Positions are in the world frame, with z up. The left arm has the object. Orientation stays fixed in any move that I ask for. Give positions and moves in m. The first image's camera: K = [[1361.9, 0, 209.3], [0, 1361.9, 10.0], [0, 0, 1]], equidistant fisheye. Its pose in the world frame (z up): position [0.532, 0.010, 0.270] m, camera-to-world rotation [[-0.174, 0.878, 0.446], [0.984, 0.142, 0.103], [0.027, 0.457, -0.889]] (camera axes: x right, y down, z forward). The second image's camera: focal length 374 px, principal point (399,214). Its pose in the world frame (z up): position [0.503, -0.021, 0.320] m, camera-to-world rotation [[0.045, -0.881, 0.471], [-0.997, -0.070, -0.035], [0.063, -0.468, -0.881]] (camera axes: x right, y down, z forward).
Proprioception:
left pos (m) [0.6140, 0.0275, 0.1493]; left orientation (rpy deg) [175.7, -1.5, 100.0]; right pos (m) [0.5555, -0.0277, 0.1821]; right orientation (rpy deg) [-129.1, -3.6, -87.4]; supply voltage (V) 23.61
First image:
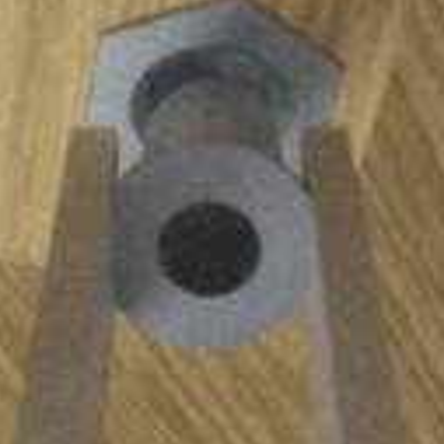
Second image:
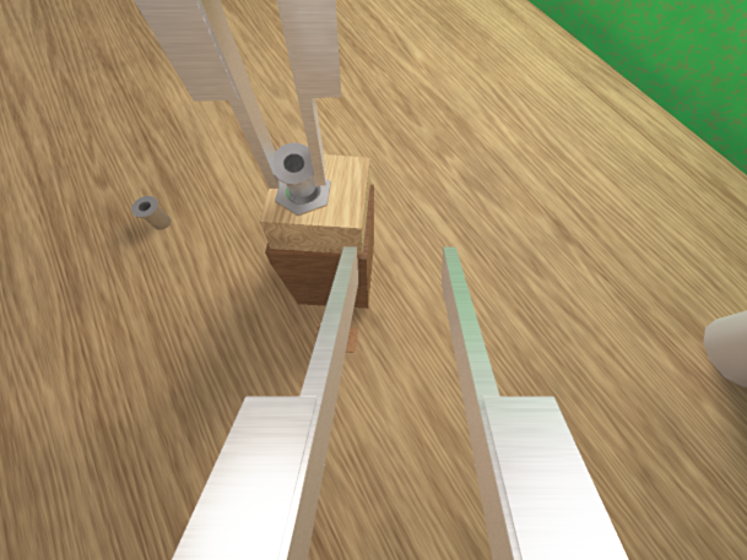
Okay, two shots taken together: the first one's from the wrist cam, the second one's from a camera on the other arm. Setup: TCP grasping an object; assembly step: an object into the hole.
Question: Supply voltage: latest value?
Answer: 23.61 V
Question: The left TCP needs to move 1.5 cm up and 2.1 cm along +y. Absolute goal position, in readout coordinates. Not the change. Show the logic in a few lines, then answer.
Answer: Now at [0.6140, 0.0275, 0.1493]
Move by [0.0000, 0.0210, 0.0150]
x: 0.6140 + 0.0000 = 0.6140
y: 0.0275 + 0.0210 = 0.0485
z: 0.1493 + 0.0150 = 0.1643
So: [0.6140, 0.0485, 0.1643]
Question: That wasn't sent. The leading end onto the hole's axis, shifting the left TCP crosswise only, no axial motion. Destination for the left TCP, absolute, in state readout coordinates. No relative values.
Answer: [0.6140, 0.0275, 0.1493]
